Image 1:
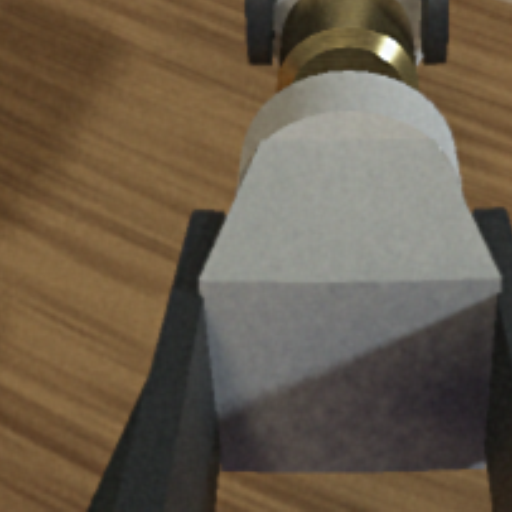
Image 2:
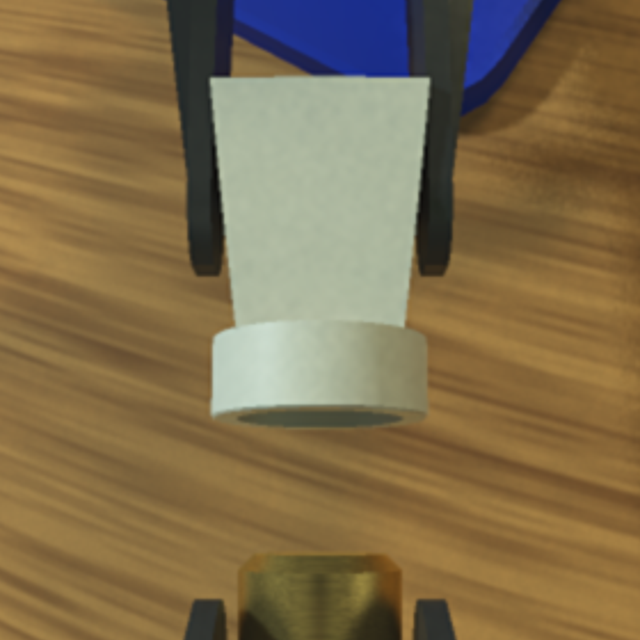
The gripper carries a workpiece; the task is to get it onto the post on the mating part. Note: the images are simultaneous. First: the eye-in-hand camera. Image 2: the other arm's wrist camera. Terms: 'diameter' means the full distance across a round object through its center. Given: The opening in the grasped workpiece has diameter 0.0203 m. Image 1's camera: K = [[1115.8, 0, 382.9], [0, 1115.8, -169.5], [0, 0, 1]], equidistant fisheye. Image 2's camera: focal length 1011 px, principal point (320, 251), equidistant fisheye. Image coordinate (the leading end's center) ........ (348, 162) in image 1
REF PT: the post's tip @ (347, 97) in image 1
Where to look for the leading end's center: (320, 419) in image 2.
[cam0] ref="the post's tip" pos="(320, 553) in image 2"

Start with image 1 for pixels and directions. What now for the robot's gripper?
It's lined up and straight, so push it straight on.
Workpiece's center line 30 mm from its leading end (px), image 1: (350, 321)
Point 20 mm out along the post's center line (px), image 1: (348, 178)
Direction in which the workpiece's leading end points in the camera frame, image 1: [-0.03, -0.28, 0.96]
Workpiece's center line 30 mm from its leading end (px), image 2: (320, 186)
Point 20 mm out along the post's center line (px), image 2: (320, 390)
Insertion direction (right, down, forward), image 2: [0.00, 0.96, -0.27]
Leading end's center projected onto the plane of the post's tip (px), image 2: (320, 553)
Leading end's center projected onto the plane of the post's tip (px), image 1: (347, 97)
